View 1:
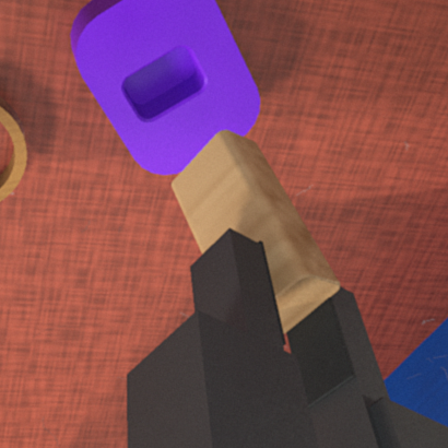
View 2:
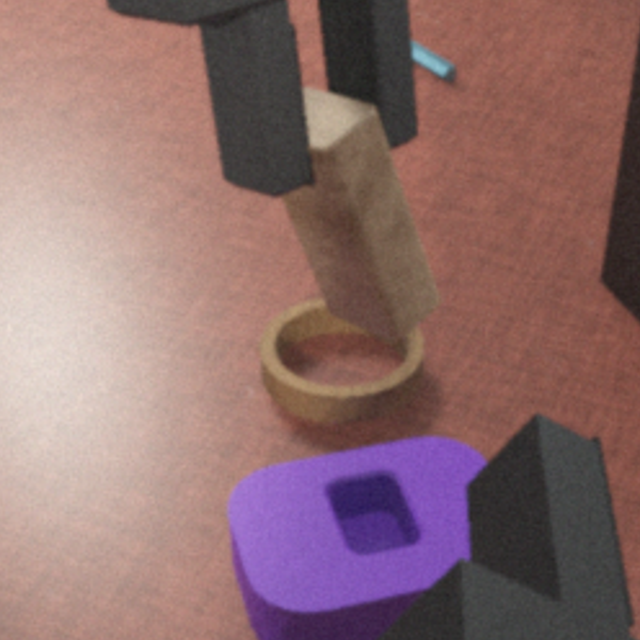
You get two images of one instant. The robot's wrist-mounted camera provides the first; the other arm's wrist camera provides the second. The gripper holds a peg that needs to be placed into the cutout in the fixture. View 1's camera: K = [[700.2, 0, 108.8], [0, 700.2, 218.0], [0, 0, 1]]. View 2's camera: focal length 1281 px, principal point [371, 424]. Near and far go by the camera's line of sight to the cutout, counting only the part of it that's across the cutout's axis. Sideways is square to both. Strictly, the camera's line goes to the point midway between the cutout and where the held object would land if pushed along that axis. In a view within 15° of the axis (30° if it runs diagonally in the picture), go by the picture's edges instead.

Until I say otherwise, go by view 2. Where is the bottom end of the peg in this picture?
[384, 307]
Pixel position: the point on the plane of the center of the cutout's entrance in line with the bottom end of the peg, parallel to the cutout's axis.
[379, 511]
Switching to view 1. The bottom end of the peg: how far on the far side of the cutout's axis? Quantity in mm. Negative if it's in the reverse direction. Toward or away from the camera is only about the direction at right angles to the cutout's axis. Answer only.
-0.9
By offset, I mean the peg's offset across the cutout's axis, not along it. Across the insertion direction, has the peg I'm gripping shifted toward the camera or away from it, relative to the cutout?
It has shifted toward the camera.
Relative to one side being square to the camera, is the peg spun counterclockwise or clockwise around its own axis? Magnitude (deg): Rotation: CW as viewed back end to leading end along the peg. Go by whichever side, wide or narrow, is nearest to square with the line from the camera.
counterclockwise, 29°
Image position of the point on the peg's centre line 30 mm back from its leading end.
[277, 287]
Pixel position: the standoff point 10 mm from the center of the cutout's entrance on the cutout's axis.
[173, 100]
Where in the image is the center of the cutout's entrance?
[164, 84]
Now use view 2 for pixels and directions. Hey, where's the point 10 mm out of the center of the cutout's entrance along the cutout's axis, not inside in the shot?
[374, 469]
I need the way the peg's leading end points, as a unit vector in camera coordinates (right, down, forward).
[0.29, 0.68, 0.67]
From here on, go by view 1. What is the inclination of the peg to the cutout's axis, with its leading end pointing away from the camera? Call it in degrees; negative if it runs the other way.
-18
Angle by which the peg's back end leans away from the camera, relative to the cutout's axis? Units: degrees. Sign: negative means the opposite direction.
18
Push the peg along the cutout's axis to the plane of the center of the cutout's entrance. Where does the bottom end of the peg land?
[164, 81]
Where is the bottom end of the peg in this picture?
[213, 164]
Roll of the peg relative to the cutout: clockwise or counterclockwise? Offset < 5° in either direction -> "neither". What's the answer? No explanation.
counterclockwise
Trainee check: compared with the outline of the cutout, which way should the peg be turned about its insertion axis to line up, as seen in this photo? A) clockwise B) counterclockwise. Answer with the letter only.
A
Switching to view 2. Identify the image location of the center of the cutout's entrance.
[373, 510]
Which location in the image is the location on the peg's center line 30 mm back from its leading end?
[322, 144]
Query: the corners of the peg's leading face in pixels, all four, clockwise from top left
[324, 313], [372, 271], [446, 301], [397, 346]
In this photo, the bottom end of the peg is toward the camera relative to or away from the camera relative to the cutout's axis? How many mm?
toward, 0.1 mm
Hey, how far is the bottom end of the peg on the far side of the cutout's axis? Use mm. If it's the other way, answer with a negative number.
-0.1
